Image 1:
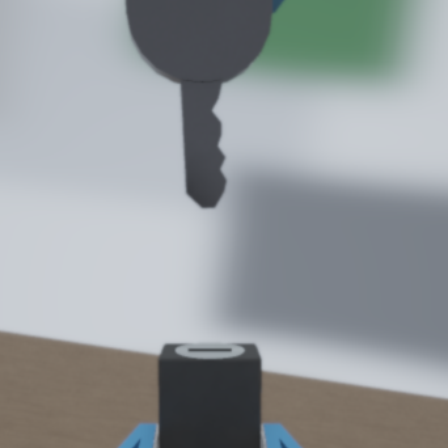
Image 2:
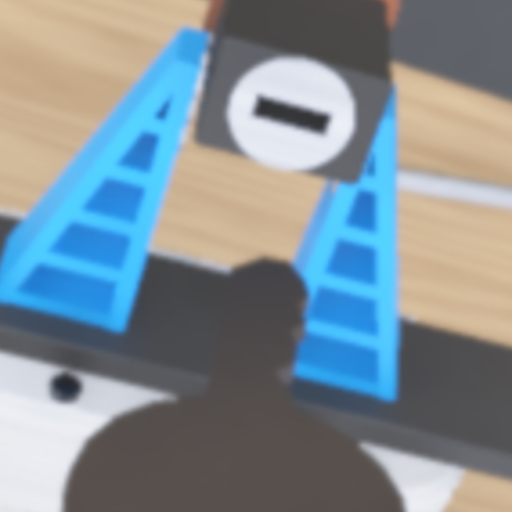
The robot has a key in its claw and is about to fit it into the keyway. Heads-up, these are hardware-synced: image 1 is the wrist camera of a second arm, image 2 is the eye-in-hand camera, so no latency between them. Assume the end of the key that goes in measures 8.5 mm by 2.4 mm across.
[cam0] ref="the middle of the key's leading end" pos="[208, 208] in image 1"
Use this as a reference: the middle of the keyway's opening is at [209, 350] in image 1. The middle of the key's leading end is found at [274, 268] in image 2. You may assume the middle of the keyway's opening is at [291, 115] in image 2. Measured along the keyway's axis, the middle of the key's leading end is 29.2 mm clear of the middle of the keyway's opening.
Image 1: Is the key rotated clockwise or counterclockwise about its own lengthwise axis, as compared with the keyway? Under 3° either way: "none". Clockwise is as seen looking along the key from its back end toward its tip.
Counterclockwise

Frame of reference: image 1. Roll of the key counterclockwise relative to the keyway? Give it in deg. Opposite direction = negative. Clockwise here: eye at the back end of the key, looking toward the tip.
+7

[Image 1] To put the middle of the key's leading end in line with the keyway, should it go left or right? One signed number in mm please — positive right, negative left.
+0.4
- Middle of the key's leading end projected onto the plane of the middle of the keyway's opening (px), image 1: [208, 352]

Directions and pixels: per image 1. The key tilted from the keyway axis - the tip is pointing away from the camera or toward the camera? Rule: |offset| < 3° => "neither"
neither

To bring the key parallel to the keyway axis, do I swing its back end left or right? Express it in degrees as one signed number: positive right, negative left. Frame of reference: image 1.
+3

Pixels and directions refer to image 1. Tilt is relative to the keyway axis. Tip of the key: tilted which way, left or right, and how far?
3° to the right
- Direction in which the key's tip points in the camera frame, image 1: [0.05, 0.99, 0.14]
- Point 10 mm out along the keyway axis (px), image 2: [289, 156]
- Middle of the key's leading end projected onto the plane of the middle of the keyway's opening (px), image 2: [283, 131]

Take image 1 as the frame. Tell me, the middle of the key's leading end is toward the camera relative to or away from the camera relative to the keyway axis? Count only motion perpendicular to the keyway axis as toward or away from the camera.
Toward
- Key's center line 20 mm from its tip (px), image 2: [255, 391]

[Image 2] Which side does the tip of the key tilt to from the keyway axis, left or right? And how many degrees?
3° right

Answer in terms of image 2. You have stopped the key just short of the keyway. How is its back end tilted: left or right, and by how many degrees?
Left, 3°
